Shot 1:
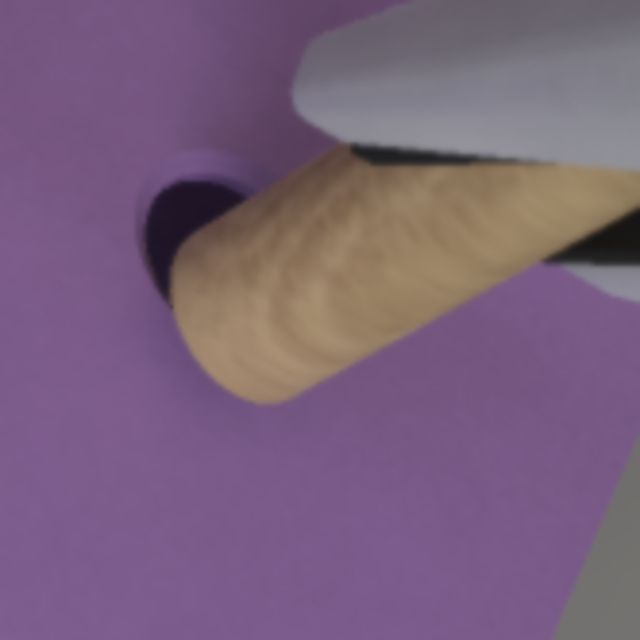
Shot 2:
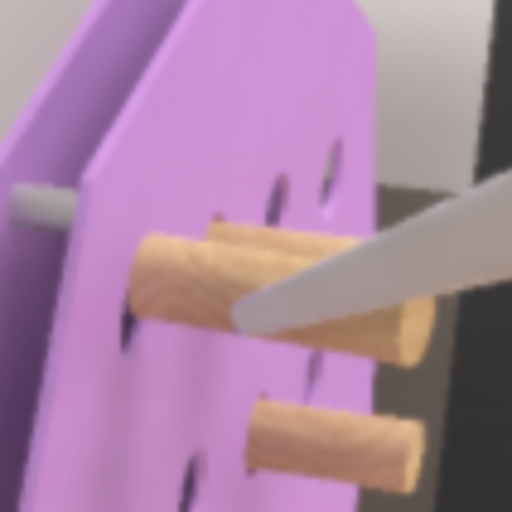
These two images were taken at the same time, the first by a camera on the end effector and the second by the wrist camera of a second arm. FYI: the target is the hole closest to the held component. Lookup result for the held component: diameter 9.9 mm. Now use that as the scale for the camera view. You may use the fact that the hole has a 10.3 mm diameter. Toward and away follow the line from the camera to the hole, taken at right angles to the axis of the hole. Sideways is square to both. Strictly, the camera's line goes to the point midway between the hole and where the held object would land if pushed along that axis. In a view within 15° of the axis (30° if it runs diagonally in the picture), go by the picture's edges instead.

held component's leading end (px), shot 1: (244, 314)
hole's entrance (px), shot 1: (236, 250)
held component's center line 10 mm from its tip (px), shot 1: (375, 238)
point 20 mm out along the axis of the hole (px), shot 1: (450, 60)
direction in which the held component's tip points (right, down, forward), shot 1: [-0.68, 0.40, 0.61]
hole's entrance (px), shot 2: (137, 311)
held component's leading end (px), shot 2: (147, 275)
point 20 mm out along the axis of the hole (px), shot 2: (302, 334)
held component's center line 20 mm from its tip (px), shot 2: (303, 302)
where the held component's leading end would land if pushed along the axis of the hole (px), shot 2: (139, 274)
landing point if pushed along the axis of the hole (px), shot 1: (235, 322)

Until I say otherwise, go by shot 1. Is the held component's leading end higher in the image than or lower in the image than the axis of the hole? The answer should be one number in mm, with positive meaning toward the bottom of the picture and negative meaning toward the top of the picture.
3

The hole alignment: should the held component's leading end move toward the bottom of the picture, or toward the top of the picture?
up

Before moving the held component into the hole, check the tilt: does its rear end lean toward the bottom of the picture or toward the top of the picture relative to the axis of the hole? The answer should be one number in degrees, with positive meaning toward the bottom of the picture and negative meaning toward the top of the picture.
8

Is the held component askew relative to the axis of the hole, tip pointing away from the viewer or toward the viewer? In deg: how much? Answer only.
5 degrees toward

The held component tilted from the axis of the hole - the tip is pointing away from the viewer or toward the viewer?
toward

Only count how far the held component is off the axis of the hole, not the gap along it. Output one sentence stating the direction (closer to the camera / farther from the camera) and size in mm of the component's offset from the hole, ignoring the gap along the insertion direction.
The component is 3 mm closer to the camera.

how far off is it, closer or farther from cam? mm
closer, 3 mm

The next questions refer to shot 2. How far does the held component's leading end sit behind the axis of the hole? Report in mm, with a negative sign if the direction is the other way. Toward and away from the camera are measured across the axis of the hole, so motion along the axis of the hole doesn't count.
-1

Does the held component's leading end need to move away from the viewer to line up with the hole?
yes
